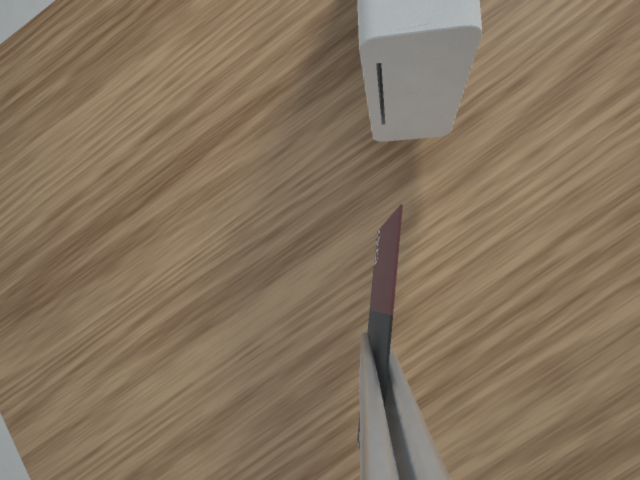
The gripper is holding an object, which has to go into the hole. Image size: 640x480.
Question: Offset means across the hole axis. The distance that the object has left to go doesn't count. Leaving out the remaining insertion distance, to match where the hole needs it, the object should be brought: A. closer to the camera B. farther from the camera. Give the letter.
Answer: B

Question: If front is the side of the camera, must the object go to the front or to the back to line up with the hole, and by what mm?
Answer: To the back, 12.5 mm.

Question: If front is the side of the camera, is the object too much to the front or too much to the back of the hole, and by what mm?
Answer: Too much to the front, 12.5 mm.

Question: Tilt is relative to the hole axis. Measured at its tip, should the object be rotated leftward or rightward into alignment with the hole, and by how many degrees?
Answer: Leftward, 8°

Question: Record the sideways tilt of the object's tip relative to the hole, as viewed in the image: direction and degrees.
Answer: Right, 8°
